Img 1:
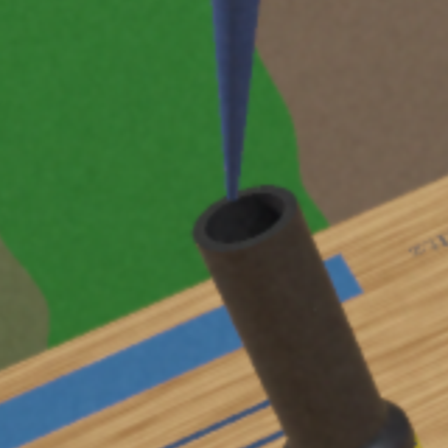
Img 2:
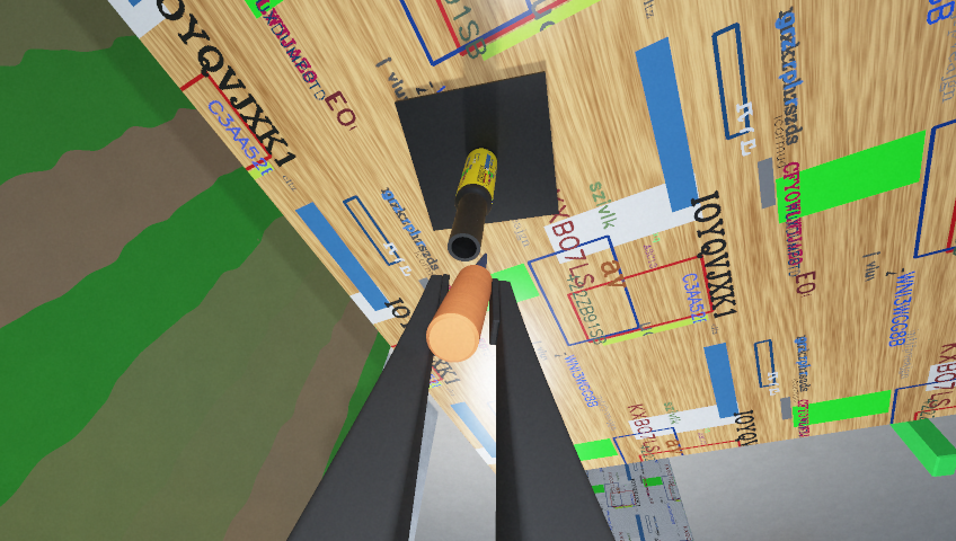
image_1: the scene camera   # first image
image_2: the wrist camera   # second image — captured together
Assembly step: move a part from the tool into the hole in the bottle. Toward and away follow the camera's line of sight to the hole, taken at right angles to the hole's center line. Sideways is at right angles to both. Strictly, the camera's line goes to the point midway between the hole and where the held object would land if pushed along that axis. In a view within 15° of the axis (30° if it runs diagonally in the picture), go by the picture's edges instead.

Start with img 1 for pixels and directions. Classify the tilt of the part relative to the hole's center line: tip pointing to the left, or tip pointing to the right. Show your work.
Tip at (232, 197)
30 mm back along its center line: (235, 33)
If it were straight, that would be at (160, 37)
The difference has a component of 69.8 px to the right
At about 7.0 px/mm, that's 69.8 / 7.0 = 10.0 mm
Its tail end leans asin(10.0 / 30) = 19° that way, so its tip points to the left
Answer: left
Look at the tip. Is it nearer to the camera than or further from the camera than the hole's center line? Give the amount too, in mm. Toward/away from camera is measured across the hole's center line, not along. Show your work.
Img 1: tip at (232, 197), hole at (245, 217)
Img 2: tip at (485, 254), hole at (463, 247)
Let g be the gap along the axis, d the offset away from img 1's camera, and s the offset to the right in img 1
s ≈ -0.5 mm
In img 1 it looks 3.7 mm out along the axis: 0.85 g + 0.53 d = 3.7
In img 2 it looks 10.9 mm across the axis (right is positive): -0.83 d - 0.56 s = 10.9
Solving: g = 12.3 mm, d = -12.8 mm
Answer: 12.8 mm nearer
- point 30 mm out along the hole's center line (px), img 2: (456, 283)
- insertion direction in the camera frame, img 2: [0.09, -0.59, 0.81]
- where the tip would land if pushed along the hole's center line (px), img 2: (487, 241)
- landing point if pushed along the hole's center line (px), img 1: (259, 258)
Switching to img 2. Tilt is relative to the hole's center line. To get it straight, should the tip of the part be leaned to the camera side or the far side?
Lean it 20° to the camera side.
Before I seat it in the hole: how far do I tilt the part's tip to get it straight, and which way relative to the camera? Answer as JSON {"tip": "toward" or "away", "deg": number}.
{"tip": "toward", "deg": 20}
